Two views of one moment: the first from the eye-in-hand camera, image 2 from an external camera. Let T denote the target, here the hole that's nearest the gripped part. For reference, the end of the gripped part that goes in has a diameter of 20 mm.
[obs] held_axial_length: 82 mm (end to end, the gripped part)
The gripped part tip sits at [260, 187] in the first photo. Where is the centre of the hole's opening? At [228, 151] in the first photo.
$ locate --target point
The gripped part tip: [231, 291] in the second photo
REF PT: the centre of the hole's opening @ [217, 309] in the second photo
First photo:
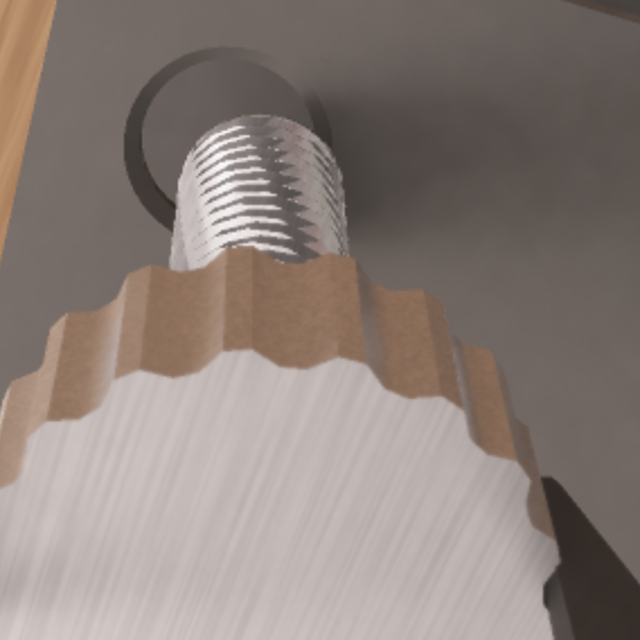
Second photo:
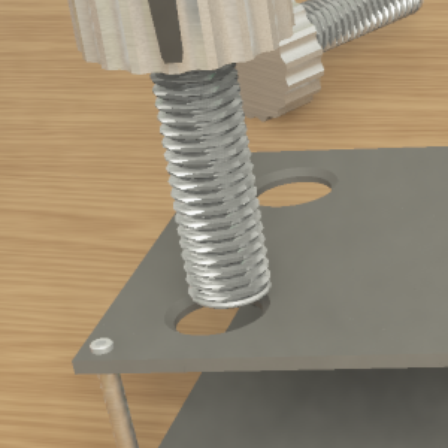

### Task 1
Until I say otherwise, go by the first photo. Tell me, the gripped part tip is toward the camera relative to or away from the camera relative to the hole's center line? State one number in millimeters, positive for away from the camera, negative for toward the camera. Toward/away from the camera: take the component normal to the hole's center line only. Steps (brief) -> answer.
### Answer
The first photo: tip at [260, 187], hole at [228, 151]
The second photo: tip at [231, 291], hole at [217, 309]
Let g be the gap along the axis, d the offset away from the first photo's camera, and s the offset to the right in the first photo
s ≈ 3.9 mm
In the first photo it looks 4.1 mm out along the axis: 0.35 g + 0.94 d - 0.03 s = 4.1
In the second photo it looks 3.6 mm out along the axis: 0.9 g - 0.05 d + 0.44 s = 3.6
Solving: g = 2.3 mm, d = 3.6 mm
=> 3.6
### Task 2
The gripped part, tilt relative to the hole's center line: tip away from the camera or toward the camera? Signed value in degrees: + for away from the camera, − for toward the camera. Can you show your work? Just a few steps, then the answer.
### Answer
If it were straight, the gripped part would be seen about 22° from end-on
It's seen about 24° from end-on
Its back end leans 24 - 22 = 2° away from the camera, so its tip points toward the camera
=> -2
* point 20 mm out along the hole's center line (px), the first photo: [225, 216]
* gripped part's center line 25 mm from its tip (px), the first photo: [260, 284]
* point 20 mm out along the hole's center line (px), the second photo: [200, 235]
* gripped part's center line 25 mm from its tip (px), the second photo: [215, 197]
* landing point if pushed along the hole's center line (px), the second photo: [232, 300]
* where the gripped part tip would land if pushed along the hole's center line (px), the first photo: [260, 180]
